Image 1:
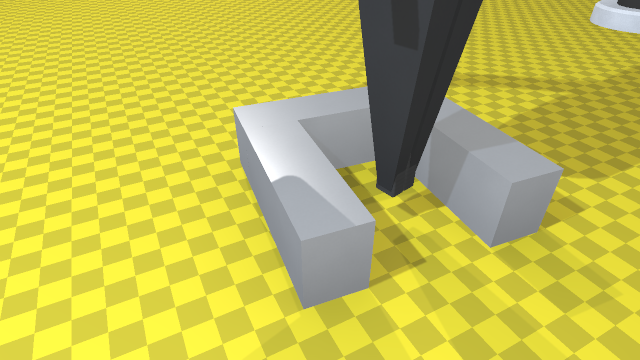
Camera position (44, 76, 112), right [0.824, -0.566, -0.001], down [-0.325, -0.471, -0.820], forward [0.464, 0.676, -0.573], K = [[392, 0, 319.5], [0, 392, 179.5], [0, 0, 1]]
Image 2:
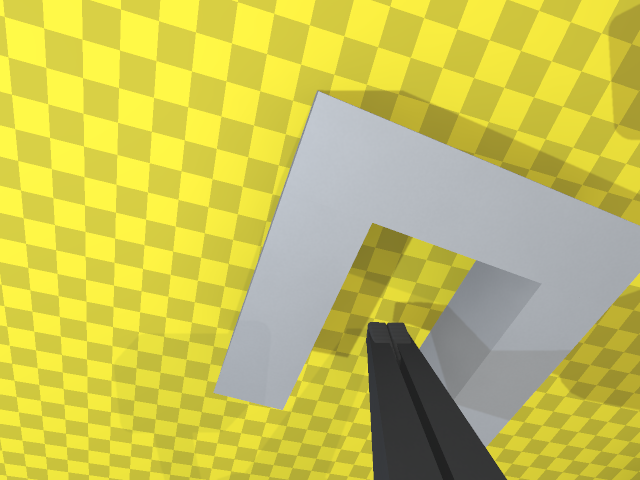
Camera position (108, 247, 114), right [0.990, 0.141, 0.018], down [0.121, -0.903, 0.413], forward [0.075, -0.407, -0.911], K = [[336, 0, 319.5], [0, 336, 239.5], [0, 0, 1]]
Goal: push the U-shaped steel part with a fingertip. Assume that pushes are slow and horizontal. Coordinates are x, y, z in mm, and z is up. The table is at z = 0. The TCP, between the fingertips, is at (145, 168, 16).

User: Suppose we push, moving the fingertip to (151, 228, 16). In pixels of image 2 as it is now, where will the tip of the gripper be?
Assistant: (446, 177)

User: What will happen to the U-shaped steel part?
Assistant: It slides along with almost no turn.
